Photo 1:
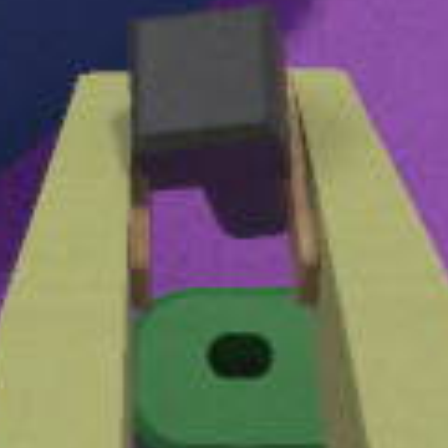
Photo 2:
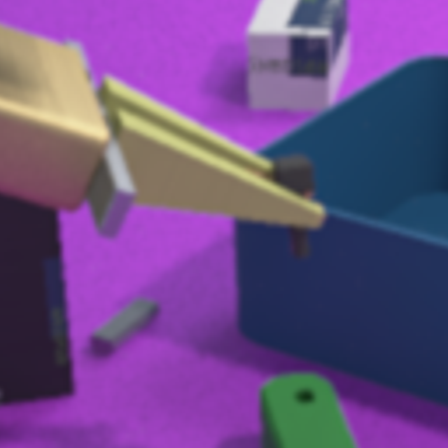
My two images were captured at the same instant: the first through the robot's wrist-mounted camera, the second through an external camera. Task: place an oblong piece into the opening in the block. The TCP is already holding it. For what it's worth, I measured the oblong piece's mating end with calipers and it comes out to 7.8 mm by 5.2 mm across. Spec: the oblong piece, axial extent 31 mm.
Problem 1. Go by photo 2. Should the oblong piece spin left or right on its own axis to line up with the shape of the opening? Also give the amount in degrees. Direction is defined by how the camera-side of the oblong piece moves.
2° left
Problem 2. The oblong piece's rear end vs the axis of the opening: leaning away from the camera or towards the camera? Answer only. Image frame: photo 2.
Away
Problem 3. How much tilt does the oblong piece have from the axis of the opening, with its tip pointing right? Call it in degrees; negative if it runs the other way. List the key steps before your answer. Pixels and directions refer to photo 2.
Tip at (300, 254)
30 mm back along its center line: (291, 162)
If it were straight, that would be at (298, 167)
The difference has a component of 6.9 px left
At about 3.23 px/mm, that's 6.9 / 3.23 = 2.1 mm
Its rear end leans asin(2.1 / 30) = 4° that way, so its tip points right
Answer: 4
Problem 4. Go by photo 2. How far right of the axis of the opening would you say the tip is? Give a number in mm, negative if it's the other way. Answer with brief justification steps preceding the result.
Tip at (300, 254), opening at (304, 396)
Gap along the axis ≈ 52.3 mm
Pushed straight in, it lands at (304, 396)
Its miss has a component of 0.2 px right
Scale that way ≈ 3.05 px/mm
Offset = 0.2 / 3.05 = 0.1 mm
Answer: 0.1
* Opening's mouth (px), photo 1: (240, 355)
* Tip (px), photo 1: (257, 211)
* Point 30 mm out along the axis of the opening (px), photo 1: (247, 286)
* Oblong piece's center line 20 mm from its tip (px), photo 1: (224, 129)
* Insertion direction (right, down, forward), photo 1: [0.01, 0.42, 0.91]
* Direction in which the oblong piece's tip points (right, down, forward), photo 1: [0.19, 0.38, 0.91]
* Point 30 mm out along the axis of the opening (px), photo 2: (302, 315)
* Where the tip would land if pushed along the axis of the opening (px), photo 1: (241, 355)
